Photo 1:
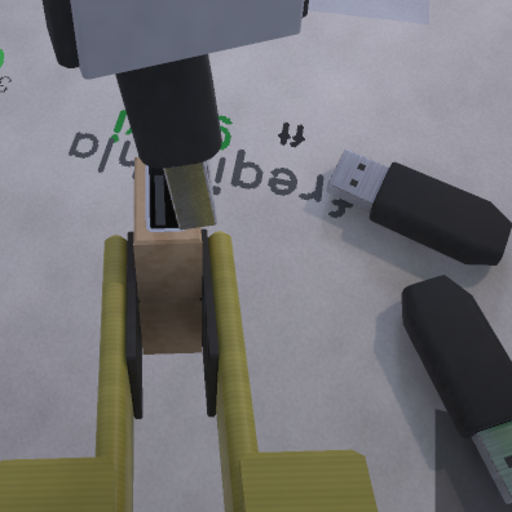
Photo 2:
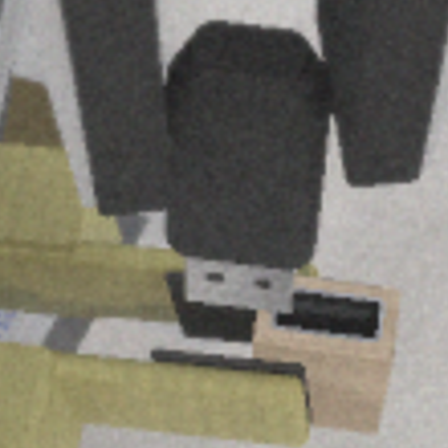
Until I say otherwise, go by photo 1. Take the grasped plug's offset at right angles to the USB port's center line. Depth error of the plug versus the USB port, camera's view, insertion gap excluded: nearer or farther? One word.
nearer
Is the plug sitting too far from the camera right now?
No
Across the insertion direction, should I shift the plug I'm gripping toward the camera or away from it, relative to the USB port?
I should shift it away from the camera.
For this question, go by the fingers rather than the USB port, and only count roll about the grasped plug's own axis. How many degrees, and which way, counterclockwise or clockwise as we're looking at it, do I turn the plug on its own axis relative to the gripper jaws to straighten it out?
15 degrees counterclockwise
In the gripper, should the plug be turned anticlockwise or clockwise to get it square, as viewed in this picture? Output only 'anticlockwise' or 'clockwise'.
anticlockwise
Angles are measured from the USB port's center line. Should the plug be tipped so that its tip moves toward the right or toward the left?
Its tip should move toward the left.
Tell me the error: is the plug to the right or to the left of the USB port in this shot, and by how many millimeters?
To the right, 4 millimeters
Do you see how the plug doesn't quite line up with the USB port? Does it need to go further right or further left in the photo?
It needs to go further left.
